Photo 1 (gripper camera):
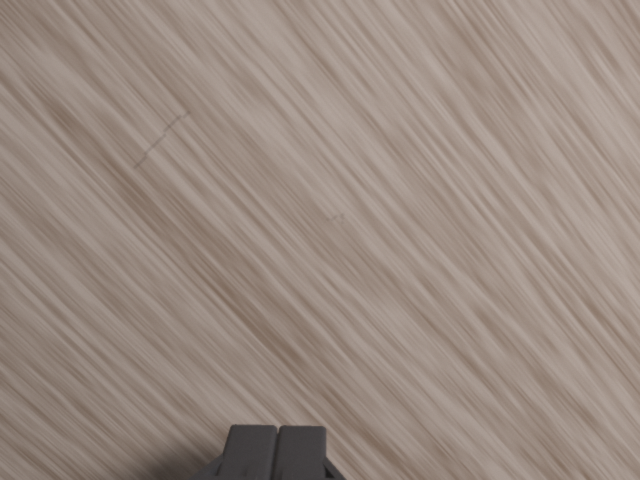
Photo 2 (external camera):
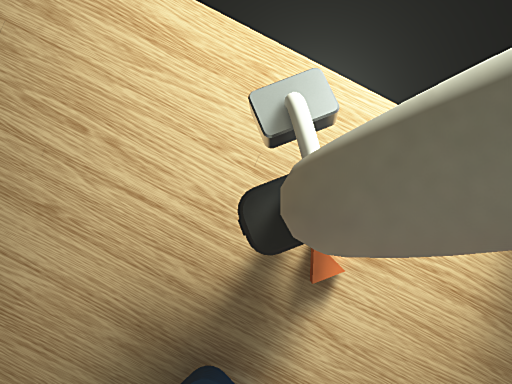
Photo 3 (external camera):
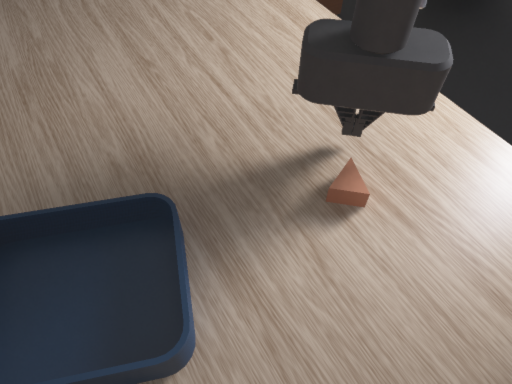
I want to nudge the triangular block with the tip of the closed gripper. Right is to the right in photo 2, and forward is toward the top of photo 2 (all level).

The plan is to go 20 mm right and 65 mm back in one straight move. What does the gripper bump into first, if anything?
The triangular block
